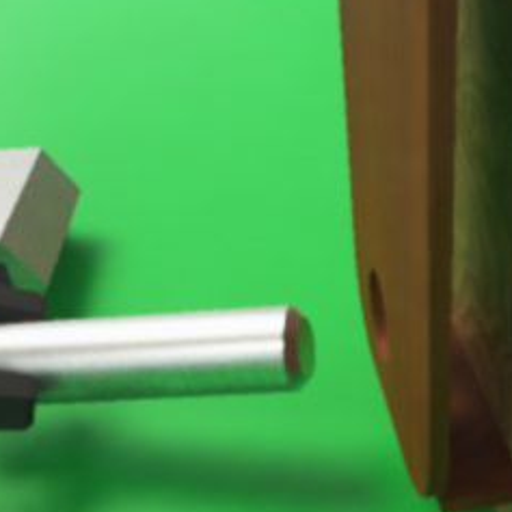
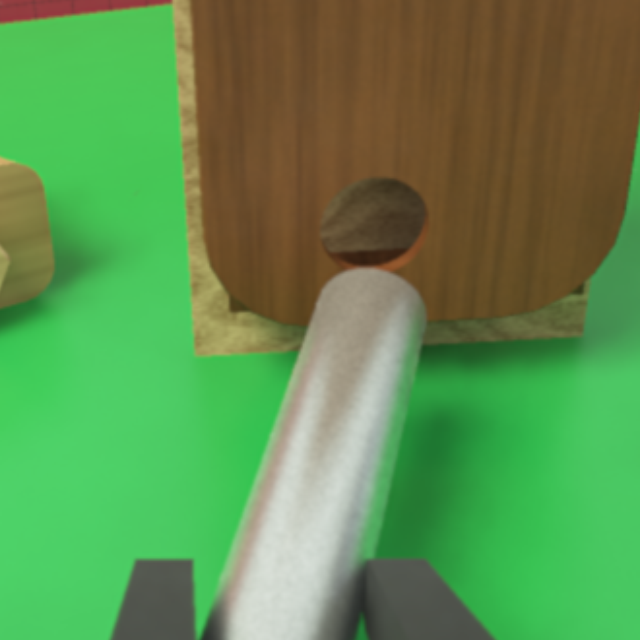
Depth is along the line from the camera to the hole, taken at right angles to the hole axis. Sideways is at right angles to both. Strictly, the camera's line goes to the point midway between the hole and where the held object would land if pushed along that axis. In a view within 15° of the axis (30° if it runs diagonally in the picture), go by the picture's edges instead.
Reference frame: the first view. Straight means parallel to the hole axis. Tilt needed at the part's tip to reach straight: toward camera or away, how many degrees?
Away, 19°
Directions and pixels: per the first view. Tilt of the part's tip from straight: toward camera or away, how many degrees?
Toward, 19°
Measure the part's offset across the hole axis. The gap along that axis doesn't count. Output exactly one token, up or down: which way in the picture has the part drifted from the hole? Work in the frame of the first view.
down
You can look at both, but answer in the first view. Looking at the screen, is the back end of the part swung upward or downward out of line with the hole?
upward
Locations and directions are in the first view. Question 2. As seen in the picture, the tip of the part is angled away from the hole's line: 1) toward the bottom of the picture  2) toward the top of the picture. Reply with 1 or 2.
1
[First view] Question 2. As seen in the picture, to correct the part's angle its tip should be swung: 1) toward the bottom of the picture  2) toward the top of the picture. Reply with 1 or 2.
2
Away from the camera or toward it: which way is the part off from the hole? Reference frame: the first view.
away
